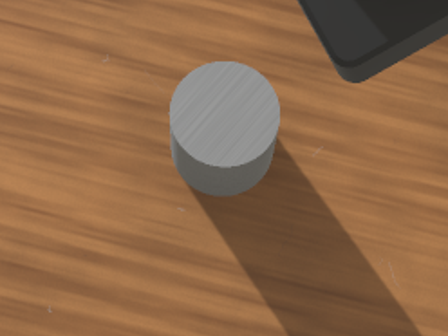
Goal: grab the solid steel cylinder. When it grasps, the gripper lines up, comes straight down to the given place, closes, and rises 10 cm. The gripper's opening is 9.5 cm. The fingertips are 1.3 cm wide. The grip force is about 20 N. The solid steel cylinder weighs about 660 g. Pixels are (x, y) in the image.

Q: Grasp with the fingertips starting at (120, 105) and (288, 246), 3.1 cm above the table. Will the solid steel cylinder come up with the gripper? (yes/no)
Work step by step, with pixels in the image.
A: Way in: clear.
The fingers overlap it by 1.9 cm from their tips.
They meet a corner or a slope.
That's too steep for friction to hold.
Answer: no
